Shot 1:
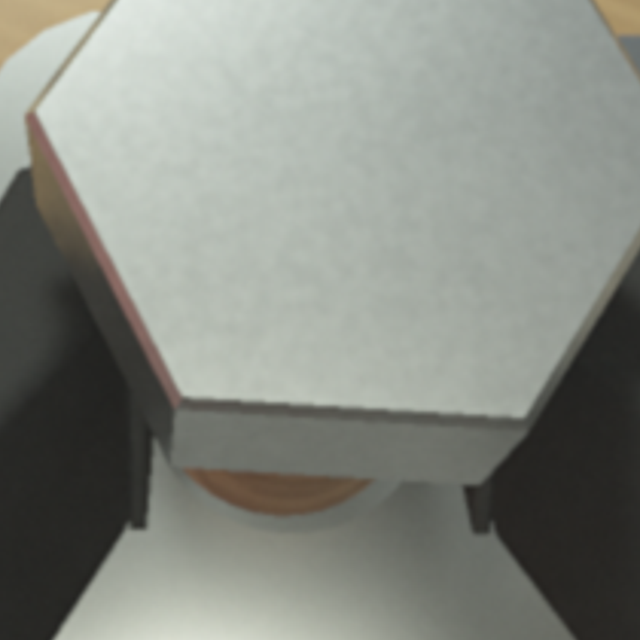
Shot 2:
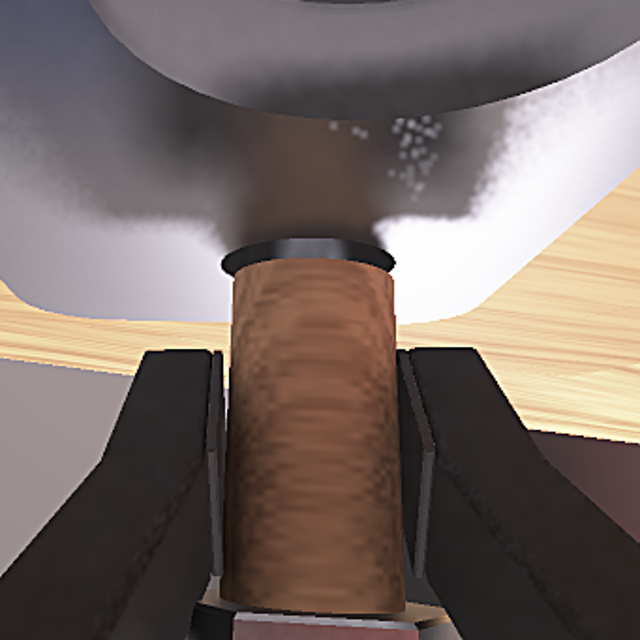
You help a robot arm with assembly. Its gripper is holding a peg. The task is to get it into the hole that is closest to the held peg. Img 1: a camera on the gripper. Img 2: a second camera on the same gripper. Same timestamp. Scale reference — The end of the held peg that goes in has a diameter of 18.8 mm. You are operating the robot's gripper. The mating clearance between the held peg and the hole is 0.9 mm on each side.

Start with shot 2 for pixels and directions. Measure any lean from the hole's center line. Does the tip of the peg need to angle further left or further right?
Further left
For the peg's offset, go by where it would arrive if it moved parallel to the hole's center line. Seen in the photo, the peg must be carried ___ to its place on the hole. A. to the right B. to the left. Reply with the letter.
B
